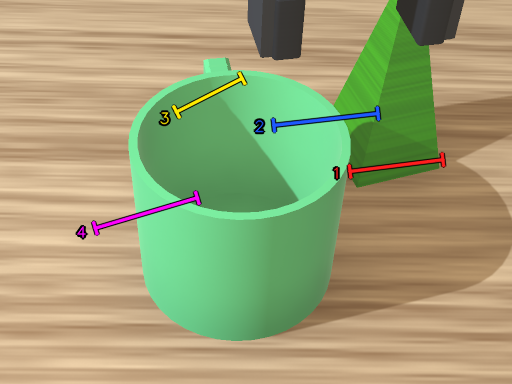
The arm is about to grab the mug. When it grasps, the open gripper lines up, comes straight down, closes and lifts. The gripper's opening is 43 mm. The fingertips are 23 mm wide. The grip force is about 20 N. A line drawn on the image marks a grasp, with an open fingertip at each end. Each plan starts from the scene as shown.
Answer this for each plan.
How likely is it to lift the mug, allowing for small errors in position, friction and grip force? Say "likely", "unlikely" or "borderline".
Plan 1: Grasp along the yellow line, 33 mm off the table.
unlikely
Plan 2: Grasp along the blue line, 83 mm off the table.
unlikely
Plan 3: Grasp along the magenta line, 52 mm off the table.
likely
